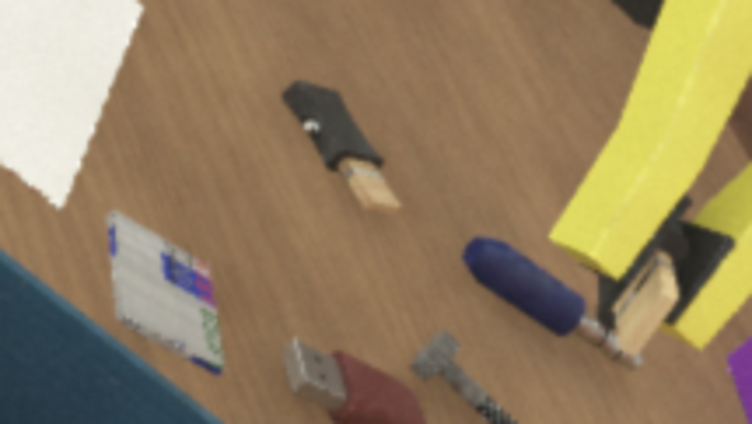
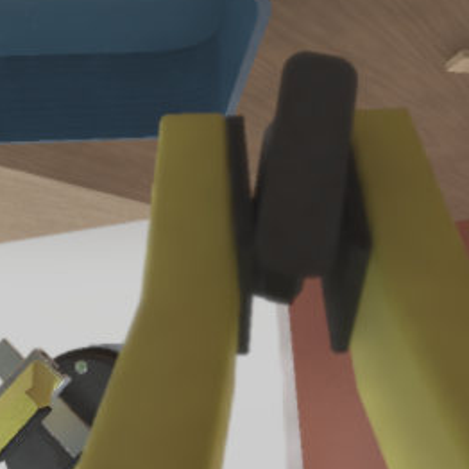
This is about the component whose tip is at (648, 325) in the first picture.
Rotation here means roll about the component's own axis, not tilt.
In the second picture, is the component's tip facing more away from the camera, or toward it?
away
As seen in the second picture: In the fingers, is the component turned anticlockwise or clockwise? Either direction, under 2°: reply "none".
clockwise
